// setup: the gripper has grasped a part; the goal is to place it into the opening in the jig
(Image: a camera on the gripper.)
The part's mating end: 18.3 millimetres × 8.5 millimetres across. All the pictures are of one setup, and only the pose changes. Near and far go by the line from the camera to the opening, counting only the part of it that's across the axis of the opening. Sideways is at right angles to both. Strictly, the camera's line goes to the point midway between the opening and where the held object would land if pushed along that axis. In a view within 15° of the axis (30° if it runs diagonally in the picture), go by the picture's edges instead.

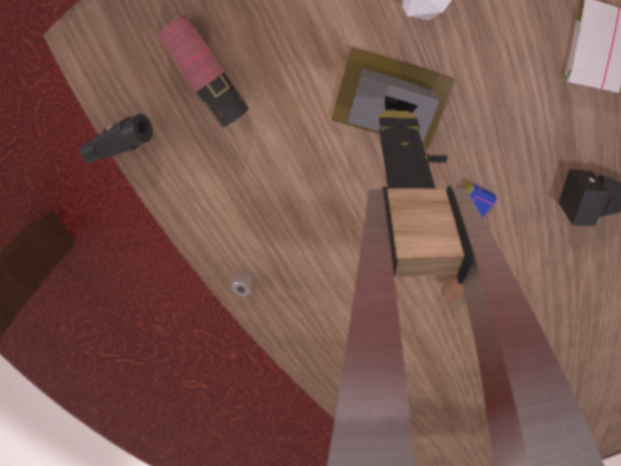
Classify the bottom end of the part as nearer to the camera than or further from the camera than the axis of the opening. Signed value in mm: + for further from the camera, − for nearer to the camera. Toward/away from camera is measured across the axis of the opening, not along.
-3.7
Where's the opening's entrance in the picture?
(399, 107)
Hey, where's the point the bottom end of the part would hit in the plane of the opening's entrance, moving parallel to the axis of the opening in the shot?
(393, 101)

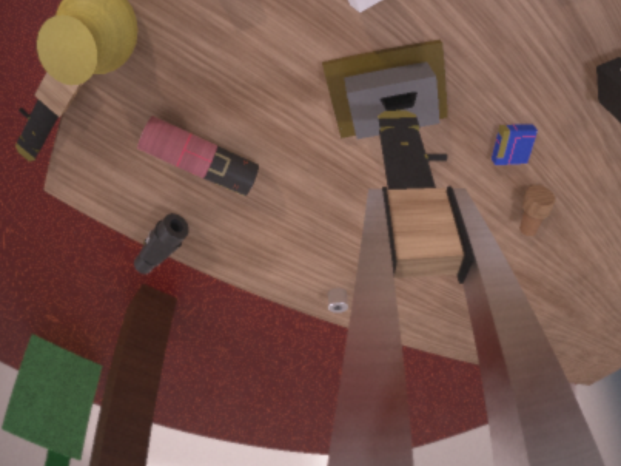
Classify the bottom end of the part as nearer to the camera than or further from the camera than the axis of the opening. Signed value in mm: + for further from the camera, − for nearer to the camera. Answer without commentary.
4.0
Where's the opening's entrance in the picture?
(399, 102)
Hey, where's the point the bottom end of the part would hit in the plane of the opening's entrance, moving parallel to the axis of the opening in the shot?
(393, 111)

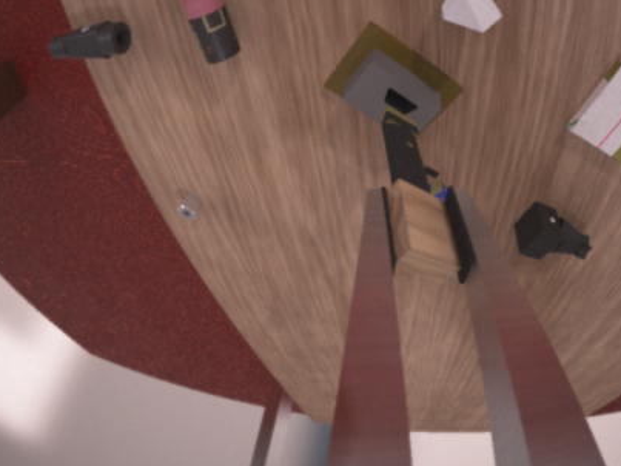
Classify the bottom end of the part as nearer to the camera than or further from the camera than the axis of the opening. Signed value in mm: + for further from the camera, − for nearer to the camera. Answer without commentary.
1.3
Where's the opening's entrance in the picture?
(399, 102)
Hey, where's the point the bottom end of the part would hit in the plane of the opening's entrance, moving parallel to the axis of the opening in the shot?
(395, 104)

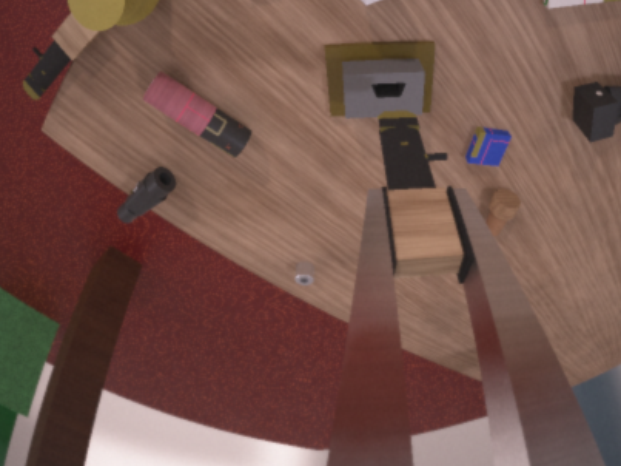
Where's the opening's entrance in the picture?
(388, 90)
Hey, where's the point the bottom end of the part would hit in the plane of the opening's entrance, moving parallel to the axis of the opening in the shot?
(388, 90)

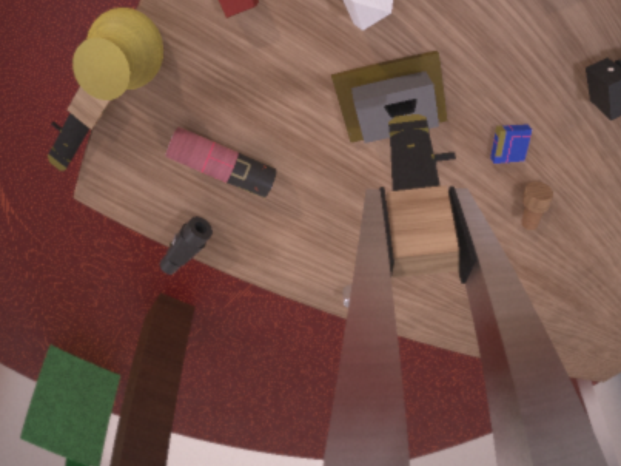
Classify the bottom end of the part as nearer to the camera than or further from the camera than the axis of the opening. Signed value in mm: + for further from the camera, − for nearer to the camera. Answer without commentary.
-5.3
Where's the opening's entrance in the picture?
(401, 108)
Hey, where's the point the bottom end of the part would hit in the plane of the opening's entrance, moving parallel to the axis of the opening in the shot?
(399, 100)

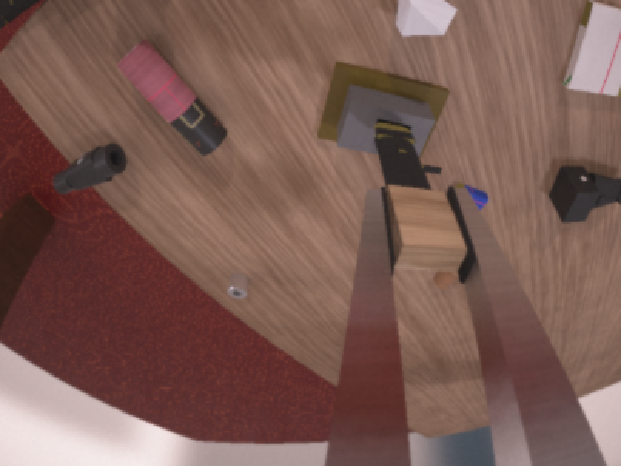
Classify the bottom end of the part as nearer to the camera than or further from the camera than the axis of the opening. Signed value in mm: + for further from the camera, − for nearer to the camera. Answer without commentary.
-1.5
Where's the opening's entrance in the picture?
(392, 129)
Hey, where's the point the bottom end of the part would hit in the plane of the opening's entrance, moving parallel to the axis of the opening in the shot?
(388, 127)

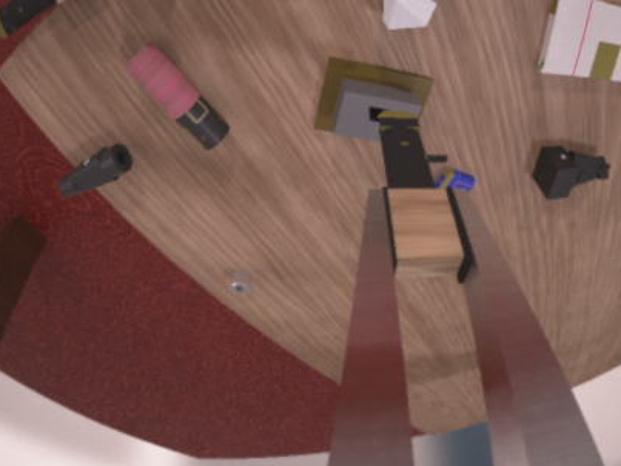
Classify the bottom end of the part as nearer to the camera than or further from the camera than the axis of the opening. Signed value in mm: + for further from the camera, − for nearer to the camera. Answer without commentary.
-11.1
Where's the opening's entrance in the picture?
(383, 116)
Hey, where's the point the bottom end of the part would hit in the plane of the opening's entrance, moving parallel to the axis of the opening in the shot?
(387, 95)

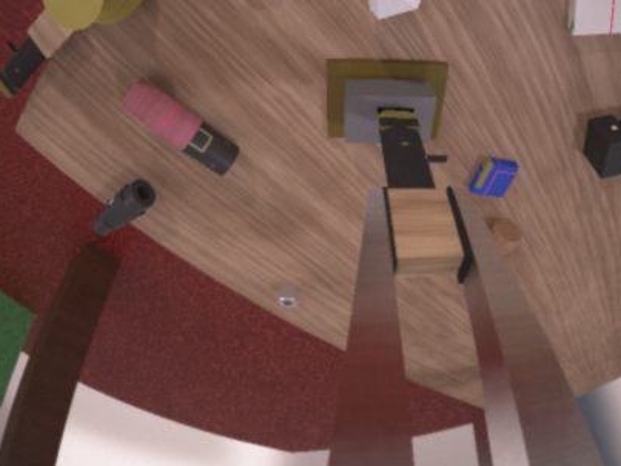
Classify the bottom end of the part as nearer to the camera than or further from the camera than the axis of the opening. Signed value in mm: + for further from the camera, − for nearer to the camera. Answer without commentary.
0.0
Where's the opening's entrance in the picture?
(395, 115)
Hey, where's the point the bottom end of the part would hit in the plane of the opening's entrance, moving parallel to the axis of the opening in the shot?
(395, 115)
